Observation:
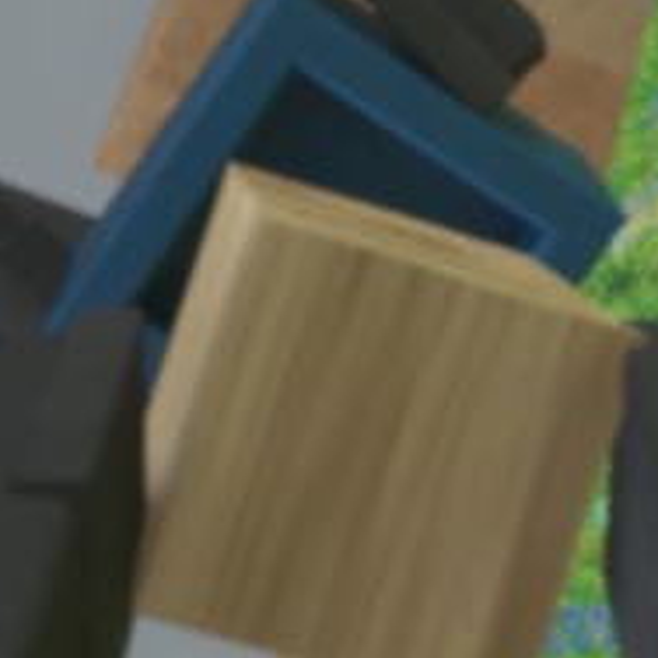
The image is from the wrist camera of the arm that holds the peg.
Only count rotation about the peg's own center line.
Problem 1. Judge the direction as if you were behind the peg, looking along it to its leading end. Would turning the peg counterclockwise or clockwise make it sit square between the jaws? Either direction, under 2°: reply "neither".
counterclockwise
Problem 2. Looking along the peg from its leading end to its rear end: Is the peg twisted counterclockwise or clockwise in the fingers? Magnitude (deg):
counterclockwise, 17°
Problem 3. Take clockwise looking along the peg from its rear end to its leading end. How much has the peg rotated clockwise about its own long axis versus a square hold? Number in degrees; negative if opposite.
+17
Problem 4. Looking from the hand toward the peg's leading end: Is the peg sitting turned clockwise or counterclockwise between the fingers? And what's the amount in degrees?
clockwise, 17°
